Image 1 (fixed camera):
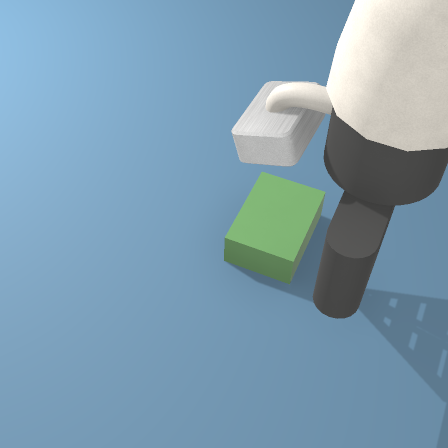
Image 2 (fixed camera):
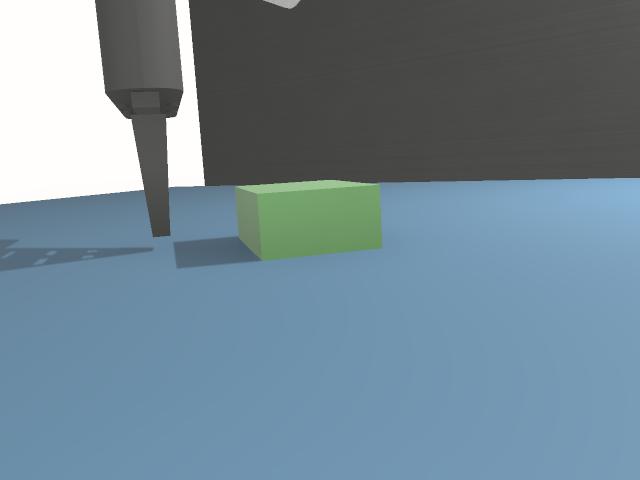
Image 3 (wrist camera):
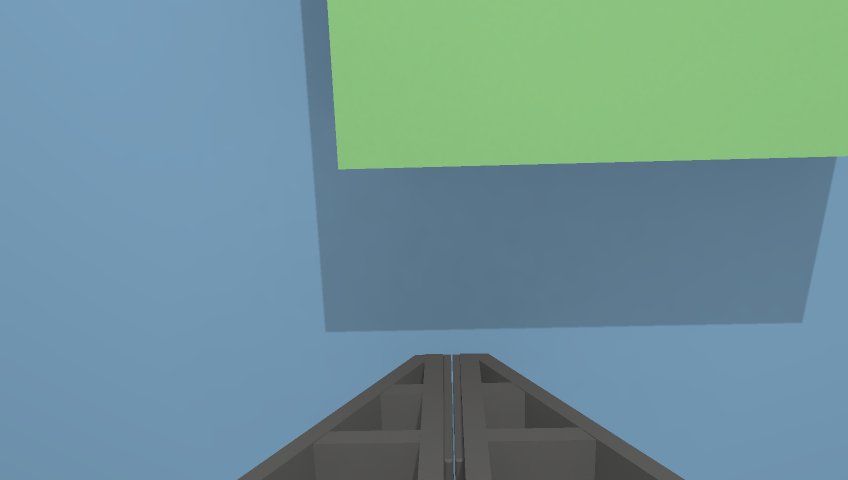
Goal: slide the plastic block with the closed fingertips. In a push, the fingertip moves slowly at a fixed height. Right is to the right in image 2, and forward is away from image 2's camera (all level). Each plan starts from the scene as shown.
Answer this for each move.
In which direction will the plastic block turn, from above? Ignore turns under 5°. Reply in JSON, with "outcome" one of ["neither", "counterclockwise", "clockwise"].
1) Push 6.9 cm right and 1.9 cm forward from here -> {"outcome": "clockwise"}
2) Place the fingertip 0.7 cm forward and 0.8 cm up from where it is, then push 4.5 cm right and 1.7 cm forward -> {"outcome": "clockwise"}
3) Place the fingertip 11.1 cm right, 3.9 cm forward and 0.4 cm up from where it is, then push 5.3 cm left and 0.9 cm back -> {"outcome": "counterclockwise"}
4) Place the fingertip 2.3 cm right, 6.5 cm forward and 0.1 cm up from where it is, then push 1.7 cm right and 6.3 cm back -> {"outcome": "counterclockwise"}
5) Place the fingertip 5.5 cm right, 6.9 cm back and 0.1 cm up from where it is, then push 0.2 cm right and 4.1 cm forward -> {"outcome": "clockwise"}
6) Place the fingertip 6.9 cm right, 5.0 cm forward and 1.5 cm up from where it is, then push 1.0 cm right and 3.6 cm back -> {"outcome": "clockwise"}
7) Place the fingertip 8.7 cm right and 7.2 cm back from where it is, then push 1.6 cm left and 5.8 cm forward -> {"outcome": "neither"}
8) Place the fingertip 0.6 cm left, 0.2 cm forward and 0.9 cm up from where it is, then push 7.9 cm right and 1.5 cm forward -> {"outcome": "clockwise"}
